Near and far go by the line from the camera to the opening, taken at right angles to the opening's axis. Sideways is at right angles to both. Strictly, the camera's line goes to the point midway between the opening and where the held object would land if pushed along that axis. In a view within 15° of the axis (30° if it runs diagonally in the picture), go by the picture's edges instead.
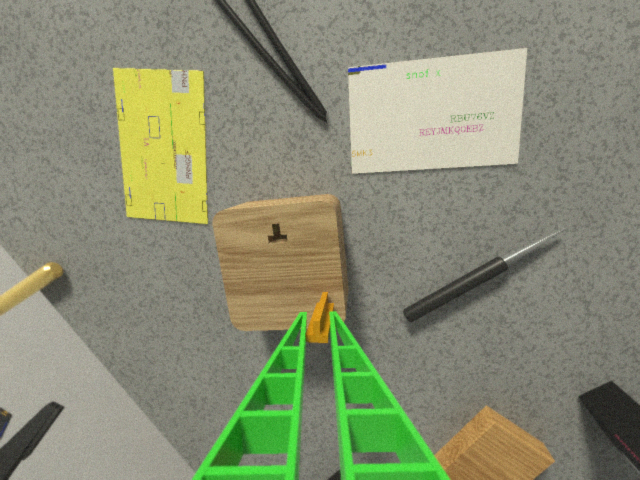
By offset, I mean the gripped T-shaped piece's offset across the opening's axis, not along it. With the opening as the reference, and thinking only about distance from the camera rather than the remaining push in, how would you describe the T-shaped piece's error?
Further from the camera than the target
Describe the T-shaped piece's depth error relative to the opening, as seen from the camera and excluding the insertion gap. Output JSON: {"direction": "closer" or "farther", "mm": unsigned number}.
{"direction": "farther", "mm": 16.8}
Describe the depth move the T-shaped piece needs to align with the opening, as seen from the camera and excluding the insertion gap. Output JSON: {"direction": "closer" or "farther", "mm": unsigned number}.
{"direction": "closer", "mm": 16.8}
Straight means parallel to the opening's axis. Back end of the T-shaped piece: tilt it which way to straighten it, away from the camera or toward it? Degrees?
Away from the camera, 6°
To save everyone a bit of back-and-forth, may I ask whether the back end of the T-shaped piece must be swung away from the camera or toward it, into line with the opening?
Away
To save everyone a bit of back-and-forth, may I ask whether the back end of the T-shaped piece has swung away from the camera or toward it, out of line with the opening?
Toward
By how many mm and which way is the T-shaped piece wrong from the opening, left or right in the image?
37.3 mm right
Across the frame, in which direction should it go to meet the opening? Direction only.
left
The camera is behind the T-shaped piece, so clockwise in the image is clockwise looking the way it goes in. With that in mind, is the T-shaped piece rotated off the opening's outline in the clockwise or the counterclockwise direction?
It's rotated off in the clockwise direction.
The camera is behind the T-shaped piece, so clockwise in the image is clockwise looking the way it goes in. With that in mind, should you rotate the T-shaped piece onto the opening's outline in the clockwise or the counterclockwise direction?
Rotate it in the counterclockwise direction.
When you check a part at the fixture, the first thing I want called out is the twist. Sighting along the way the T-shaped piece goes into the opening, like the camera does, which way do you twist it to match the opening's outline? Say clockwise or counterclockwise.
counterclockwise
